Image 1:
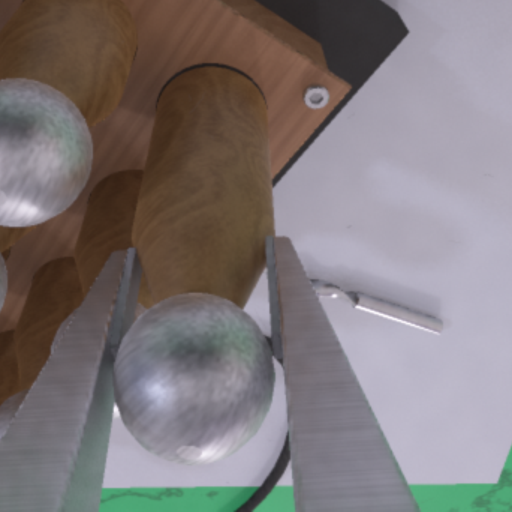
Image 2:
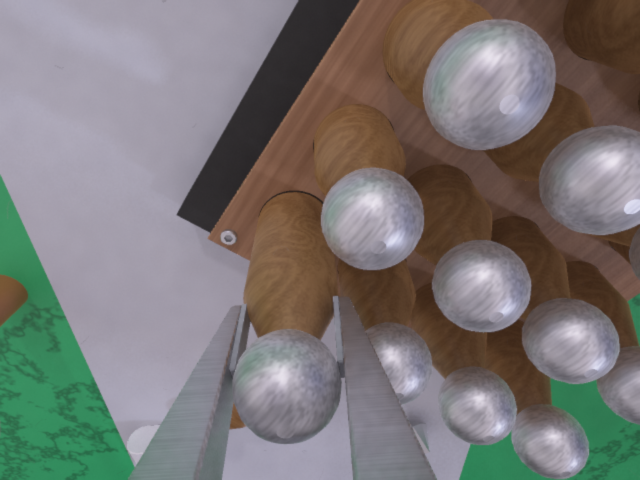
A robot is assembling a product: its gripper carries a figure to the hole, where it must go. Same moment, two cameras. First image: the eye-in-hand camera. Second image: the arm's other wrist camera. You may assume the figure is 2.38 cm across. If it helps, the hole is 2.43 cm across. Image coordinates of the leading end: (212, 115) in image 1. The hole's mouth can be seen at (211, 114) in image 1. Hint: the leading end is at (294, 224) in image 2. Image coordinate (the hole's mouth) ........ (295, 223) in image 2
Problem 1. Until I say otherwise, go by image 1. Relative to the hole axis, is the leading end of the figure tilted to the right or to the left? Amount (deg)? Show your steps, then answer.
Leading end at (212, 115)
50 mm back along its center line: (200, 290)
If it were straight, that would be at (203, 281)
The difference has a component of 2.7 px to the left
At about 6.62 px/mm, that's 2.7 / 6.62 = 0.4 mm
Its back end leans asin(0.4 / 50) = 0° that way
=> 0 deg

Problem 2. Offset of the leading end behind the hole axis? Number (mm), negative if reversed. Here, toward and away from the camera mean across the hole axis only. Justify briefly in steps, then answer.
Image 1: leading end at (212, 115), hole at (211, 114)
Image 2: leading end at (294, 224), hole at (295, 223)
Let g be the gap along the axis, d the offset away from image 1's camera, and s the offset to the right in image 1
s ≈ 0.1 mm
In image 1 it looks 0.2 mm out along the axis: 0.5 g + 0.87 d = 0.2
In image 2 it looks 0.4 mm out along the axis: 0.51 g - 0.86 d + 0.01 s = 0.4
Solving: g = 0.6 mm, d = -0.1 mm
=> -0.1

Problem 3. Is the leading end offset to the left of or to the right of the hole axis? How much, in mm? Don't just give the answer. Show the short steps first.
Leading end at (212, 115), hole at (211, 114)
Gap along the axis ≈ 0.6 mm
Pushed straight in, it lands at (212, 113)
Its miss has a component of 0.6 px to the right
Scale that way ≈ 4.62 px/mm
Offset = 0.6 / 4.62 = 0.1 mm
=> 0.1 mm right

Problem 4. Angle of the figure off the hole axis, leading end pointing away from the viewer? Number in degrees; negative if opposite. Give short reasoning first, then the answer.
Leading end at (212, 115)
50 mm back along its center line: (200, 290)
If it were straight, that would be at (203, 281)
The difference has a component of 9.0 px away from the viewer
At about 4.78 px/mm, that's 9.0 / 4.78 = 1.9 mm
Its back end leans asin(1.9 / 50) = 2° that way, so its leading end points toward the viewer
=> -2
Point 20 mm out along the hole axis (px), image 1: (208, 166)
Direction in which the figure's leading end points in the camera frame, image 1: [0.01, -0.58, 0.81]
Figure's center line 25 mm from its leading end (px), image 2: (292, 268)
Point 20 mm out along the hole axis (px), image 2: (293, 259)
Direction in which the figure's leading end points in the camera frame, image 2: [-0.01, -0.52, 0.85]
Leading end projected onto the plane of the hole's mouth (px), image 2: (294, 223)
